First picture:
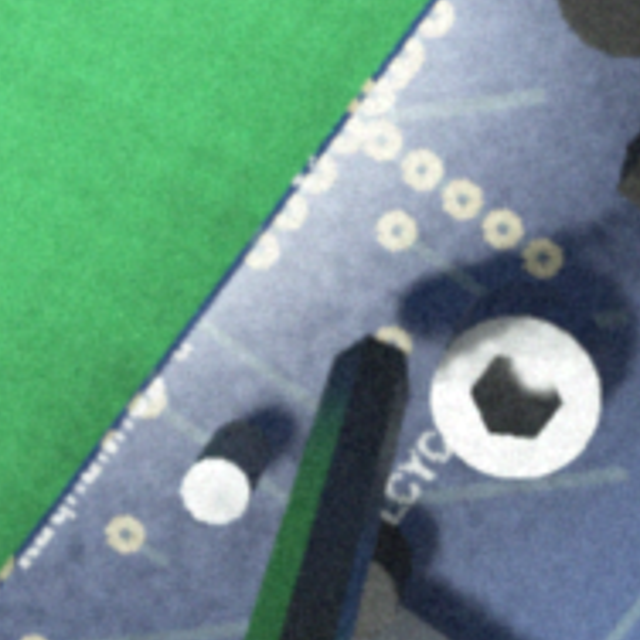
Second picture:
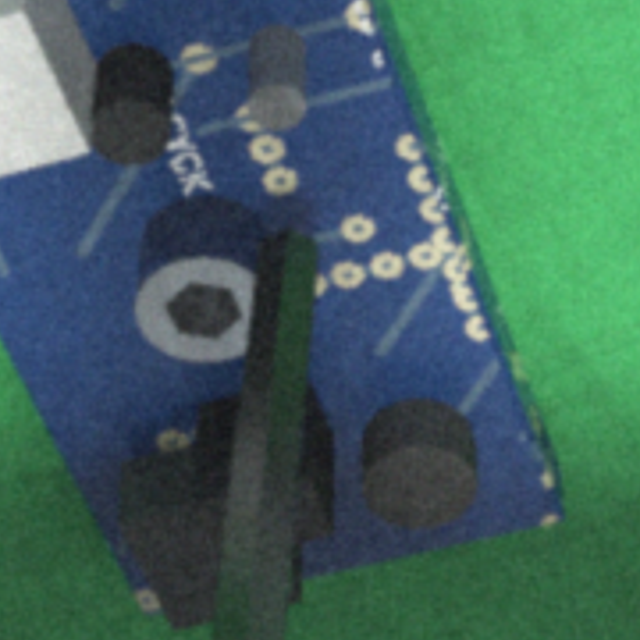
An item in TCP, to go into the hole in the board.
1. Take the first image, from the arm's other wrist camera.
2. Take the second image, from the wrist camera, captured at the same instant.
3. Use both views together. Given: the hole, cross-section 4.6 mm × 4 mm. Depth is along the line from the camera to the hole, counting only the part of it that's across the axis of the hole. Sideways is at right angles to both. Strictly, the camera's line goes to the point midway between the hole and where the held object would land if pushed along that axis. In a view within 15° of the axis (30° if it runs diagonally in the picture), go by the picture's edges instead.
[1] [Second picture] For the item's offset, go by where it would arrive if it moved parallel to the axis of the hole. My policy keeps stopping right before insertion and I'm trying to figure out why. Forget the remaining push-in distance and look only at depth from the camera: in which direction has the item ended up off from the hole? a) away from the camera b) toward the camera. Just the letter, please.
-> b

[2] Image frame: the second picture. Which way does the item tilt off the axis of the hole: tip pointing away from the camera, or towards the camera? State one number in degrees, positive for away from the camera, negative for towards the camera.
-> -1

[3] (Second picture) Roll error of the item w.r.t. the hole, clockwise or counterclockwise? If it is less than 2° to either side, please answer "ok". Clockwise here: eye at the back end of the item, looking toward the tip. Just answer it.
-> clockwise

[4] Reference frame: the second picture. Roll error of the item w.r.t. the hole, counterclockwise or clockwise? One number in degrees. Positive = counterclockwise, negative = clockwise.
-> -18

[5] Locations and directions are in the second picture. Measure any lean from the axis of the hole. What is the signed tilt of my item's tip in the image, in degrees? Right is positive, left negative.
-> 4°

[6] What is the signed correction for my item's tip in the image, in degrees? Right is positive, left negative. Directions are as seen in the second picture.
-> -4°
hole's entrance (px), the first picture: (515, 397)
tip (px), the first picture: (372, 370)
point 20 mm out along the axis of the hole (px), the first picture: (465, 561)
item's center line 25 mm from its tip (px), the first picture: (308, 605)
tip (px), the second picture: (289, 250)
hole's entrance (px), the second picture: (204, 310)
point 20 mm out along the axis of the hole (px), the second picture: (192, 565)
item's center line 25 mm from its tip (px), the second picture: (254, 582)
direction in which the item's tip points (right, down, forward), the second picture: [0.04, -0.64, 0.77]
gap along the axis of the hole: 0.0003 m
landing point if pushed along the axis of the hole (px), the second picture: (289, 247)
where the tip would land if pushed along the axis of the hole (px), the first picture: (373, 369)
